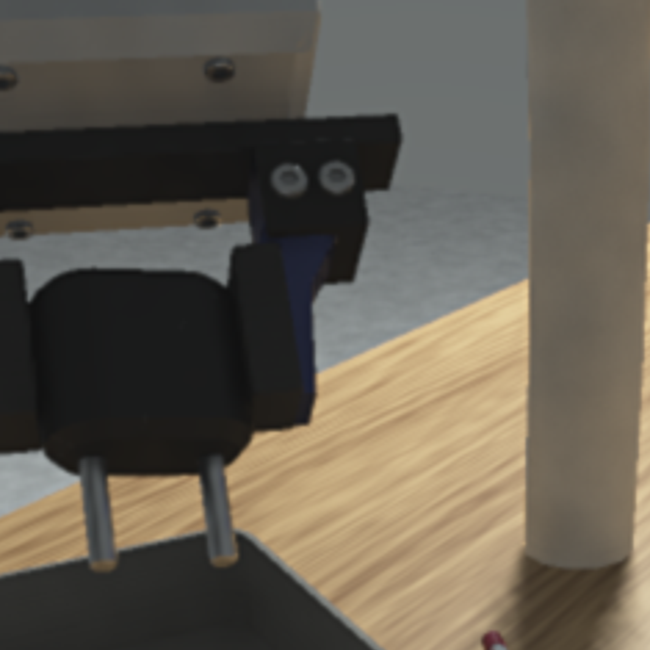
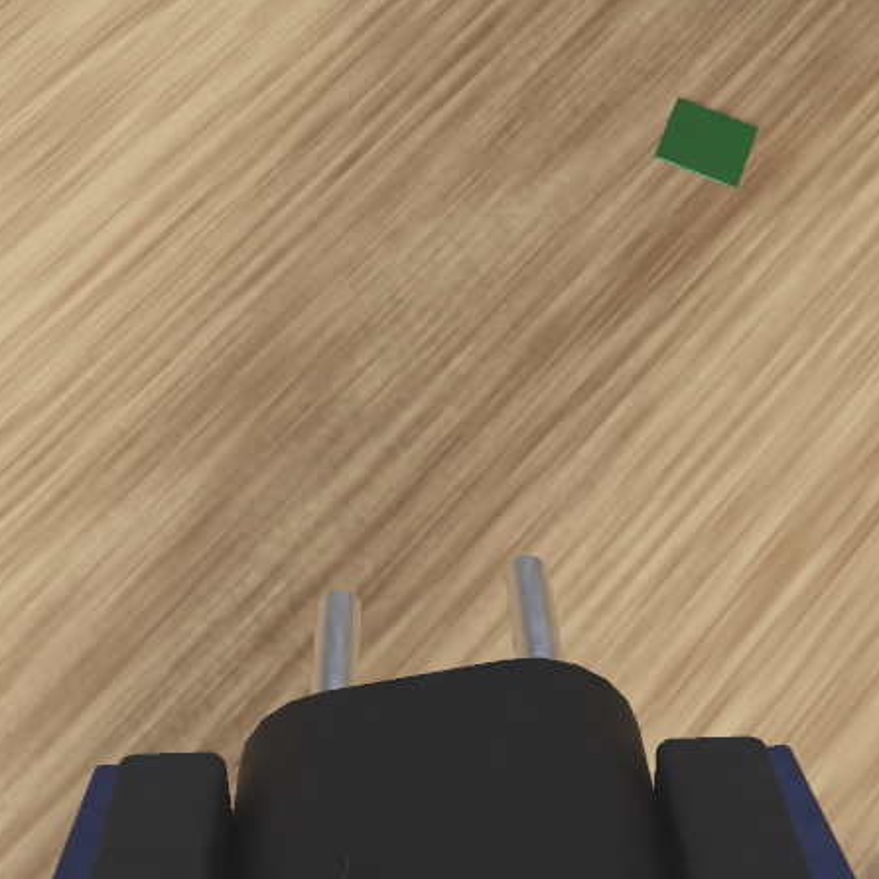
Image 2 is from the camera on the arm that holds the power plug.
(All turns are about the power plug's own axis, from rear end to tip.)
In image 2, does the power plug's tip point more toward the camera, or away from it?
away
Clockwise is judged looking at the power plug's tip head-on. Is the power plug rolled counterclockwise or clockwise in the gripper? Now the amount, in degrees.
clockwise, 11 degrees
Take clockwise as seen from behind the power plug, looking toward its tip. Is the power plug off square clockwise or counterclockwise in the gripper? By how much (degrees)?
counterclockwise, 11 degrees
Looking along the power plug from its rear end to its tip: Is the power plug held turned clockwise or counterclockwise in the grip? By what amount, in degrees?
counterclockwise, 11 degrees
